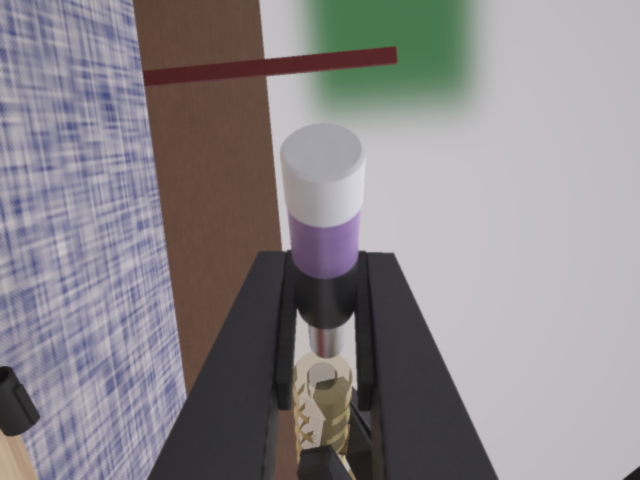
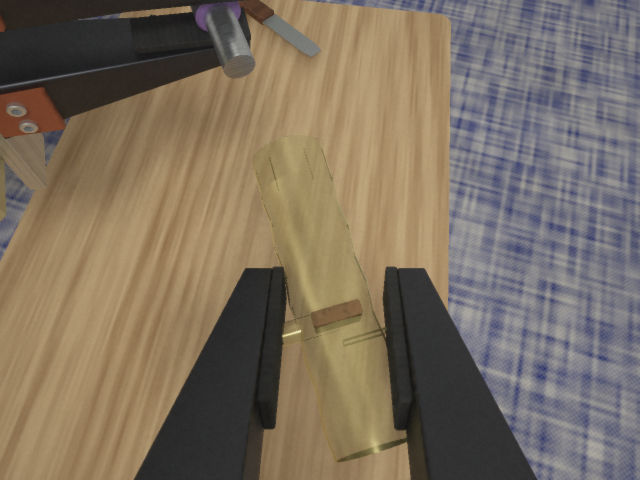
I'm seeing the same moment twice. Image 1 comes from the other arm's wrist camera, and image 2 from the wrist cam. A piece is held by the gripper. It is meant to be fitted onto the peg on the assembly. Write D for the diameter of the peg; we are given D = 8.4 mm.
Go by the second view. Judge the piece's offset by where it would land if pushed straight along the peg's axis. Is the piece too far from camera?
Yes

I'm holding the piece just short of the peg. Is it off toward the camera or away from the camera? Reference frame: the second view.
It's off away from the camera.

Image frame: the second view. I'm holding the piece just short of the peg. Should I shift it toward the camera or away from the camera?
I should shift it toward the camera.

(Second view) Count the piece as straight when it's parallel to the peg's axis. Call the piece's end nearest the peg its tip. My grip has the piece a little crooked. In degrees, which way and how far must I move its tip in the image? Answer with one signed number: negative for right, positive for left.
5.3°

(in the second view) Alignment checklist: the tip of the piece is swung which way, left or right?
right

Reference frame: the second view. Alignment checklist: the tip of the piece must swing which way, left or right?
left

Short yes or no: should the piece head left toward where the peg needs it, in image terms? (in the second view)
Yes
